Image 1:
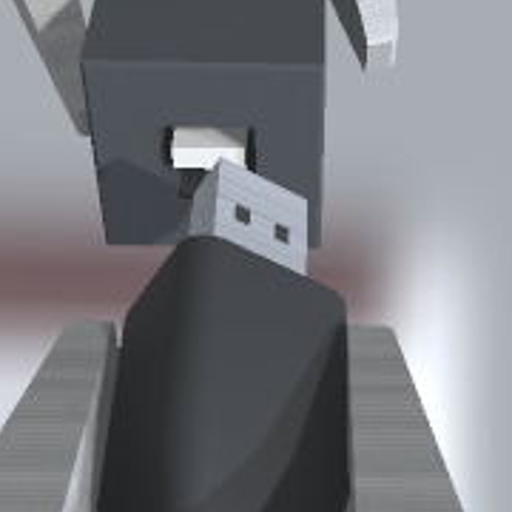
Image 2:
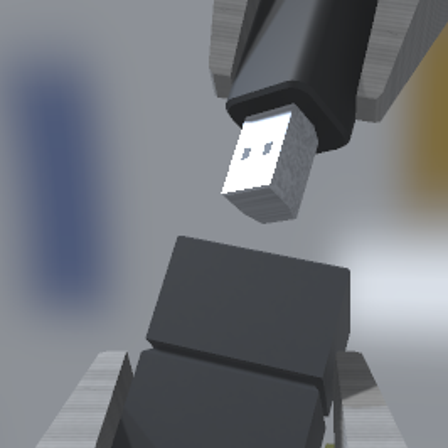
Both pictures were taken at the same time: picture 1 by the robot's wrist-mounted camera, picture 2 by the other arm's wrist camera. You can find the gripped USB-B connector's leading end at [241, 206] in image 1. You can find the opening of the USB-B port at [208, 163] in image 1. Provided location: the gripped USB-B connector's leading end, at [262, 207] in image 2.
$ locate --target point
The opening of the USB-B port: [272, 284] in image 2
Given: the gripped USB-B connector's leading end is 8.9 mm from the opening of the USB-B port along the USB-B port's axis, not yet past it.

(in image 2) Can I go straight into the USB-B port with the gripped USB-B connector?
Not yet. Tilt the gripped USB-B connector's rear end 2 deg towards the camera, pivoting on its tip. Roll it 32 deg counterclockwise, as seen from its rear end. Shift the gripped USB-B connector 4 mm right and 1 mm away from the camera. Then push it straight in.
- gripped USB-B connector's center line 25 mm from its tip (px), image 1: [225, 447]
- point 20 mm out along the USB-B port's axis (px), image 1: [191, 320]
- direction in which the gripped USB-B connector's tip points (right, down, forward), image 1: [0.01, -0.78, 0.63]
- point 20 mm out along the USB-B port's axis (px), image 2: [311, 146]
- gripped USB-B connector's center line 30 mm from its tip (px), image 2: [320, 16]
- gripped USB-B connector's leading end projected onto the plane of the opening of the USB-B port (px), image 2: [243, 271]
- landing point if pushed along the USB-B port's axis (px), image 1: [246, 141]
